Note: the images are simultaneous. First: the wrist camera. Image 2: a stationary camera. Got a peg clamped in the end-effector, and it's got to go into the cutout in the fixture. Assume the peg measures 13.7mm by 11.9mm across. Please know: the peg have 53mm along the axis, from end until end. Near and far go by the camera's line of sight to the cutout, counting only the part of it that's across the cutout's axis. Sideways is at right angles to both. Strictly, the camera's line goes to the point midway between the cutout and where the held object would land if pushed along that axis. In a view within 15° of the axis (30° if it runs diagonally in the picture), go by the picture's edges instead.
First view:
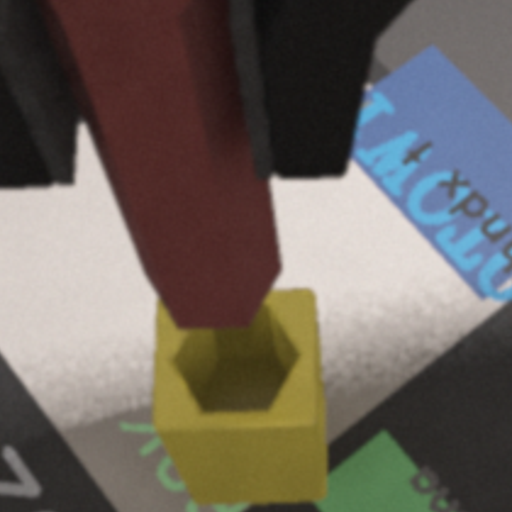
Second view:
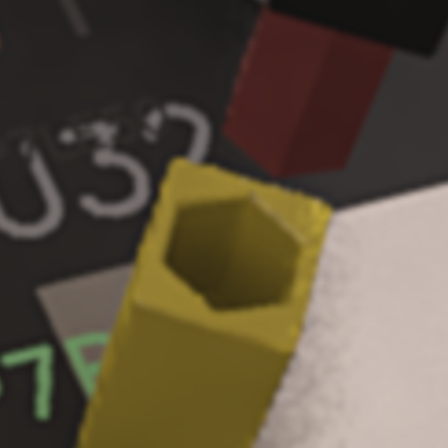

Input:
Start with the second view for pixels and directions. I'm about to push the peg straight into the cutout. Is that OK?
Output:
Yes. It's lined up and straight, so slide it straight in.
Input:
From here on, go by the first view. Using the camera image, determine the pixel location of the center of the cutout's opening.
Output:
(235, 356)
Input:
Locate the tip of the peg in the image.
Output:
(214, 272)
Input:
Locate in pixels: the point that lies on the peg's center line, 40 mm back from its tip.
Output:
(154, 51)
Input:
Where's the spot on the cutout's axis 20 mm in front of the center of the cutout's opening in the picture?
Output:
(218, 291)
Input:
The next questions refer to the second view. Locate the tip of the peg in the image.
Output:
(290, 122)
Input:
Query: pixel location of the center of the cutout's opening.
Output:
(234, 251)
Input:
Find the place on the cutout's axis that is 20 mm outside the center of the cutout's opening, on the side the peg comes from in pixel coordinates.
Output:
(276, 143)
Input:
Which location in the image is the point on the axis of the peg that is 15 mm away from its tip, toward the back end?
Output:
(325, 33)
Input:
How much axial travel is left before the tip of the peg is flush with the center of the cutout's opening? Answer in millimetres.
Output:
23.8 mm
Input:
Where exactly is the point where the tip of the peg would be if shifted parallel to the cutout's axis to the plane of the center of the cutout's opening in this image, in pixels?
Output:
(239, 252)
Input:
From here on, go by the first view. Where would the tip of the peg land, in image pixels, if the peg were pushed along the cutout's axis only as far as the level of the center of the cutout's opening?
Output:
(235, 352)
